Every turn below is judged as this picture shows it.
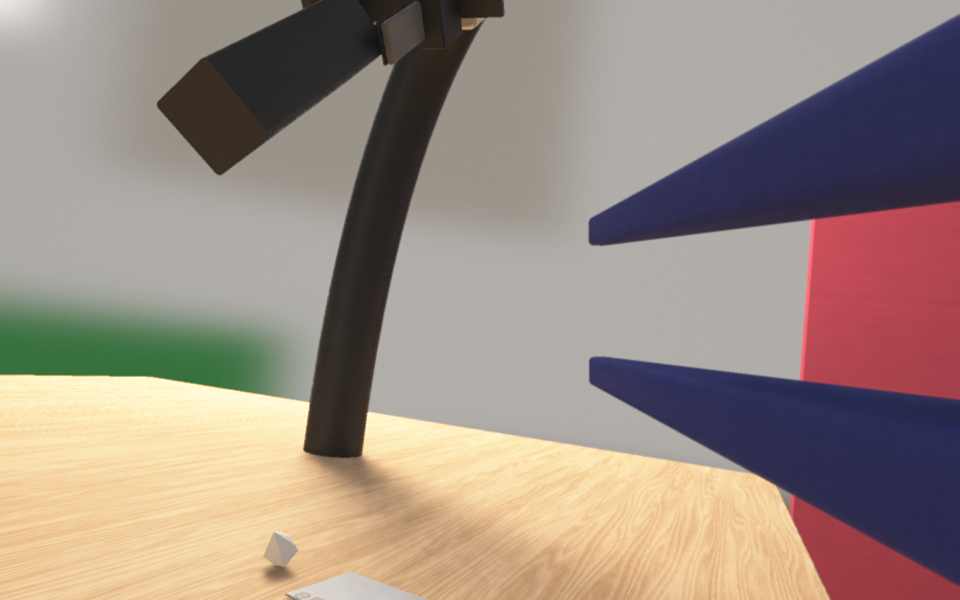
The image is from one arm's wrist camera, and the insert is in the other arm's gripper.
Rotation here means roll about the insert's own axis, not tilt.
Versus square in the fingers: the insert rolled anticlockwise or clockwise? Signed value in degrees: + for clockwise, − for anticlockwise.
-31
